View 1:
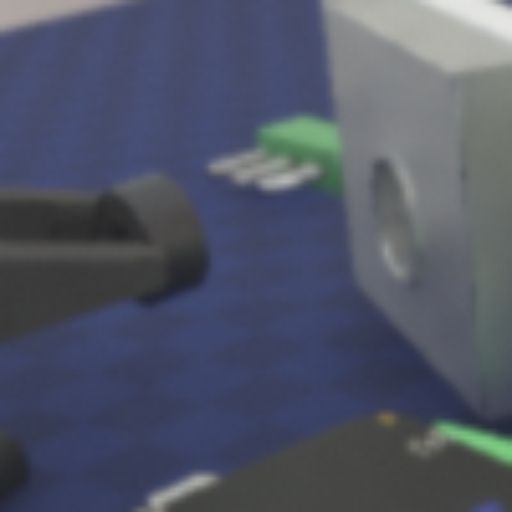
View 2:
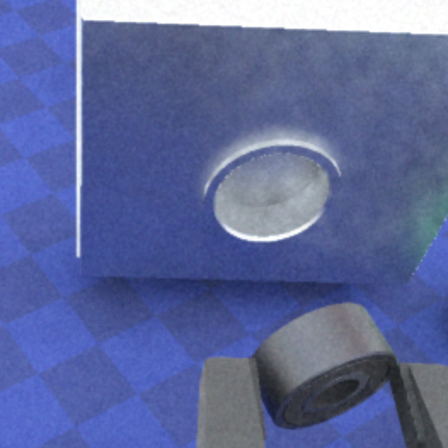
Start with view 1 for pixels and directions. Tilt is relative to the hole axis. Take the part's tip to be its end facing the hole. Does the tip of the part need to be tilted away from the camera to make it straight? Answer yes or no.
no
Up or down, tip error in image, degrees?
Up 8°
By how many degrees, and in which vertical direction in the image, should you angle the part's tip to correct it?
8° down
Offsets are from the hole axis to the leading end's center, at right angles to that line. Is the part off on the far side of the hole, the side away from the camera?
No
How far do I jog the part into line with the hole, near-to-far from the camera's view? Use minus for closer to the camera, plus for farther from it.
+1.7 mm
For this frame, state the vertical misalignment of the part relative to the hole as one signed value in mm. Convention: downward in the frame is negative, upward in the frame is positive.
+5.1 mm
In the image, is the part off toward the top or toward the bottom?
Top
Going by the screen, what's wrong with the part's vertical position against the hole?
It's high
